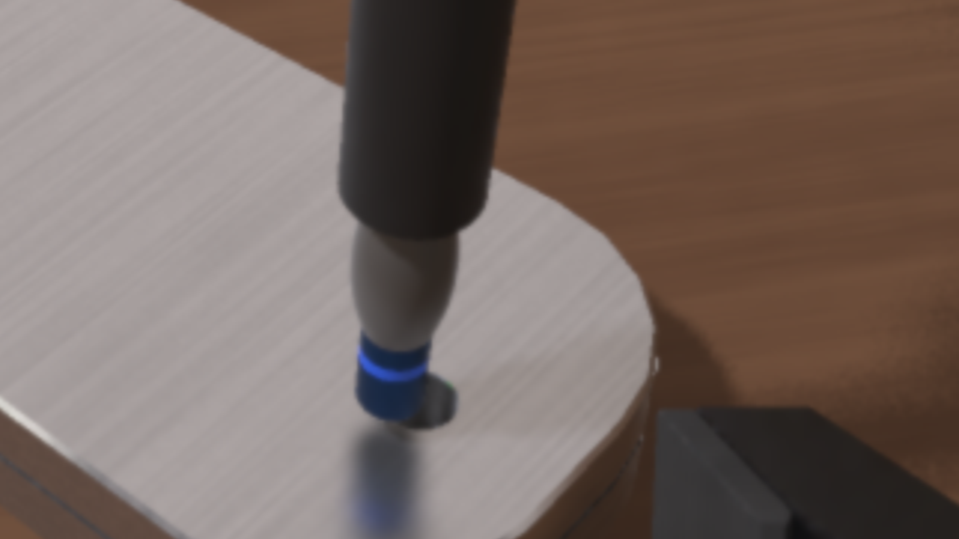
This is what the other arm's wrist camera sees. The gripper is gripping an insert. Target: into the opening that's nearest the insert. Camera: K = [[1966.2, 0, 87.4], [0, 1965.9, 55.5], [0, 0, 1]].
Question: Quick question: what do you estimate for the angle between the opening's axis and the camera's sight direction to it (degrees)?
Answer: 41
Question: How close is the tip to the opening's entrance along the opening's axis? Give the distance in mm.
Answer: 2.6 mm
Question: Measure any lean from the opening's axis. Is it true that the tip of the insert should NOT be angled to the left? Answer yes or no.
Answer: yes
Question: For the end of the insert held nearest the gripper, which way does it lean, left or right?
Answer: right
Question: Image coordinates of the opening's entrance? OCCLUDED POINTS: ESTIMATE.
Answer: (419, 399)
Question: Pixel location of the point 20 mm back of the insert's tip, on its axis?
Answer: (414, 170)
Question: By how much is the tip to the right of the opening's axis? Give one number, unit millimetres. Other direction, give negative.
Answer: -1.9
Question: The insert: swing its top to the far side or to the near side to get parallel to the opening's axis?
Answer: Far side
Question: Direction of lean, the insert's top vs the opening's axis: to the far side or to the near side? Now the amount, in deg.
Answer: 2° to the near side
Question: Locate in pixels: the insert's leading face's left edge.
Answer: (354, 391)
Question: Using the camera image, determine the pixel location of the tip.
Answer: (389, 395)
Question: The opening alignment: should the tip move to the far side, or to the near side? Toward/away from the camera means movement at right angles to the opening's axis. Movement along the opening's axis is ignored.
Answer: Far side
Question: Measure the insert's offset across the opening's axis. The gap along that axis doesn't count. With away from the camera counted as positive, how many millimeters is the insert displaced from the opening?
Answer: -2.1 mm
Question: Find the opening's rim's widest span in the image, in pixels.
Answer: 76
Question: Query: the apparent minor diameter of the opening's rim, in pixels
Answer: 57
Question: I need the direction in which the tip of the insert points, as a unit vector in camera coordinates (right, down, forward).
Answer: [0.03, 0.75, 0.66]
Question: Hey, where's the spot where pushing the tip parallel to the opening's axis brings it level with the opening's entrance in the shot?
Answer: (387, 421)
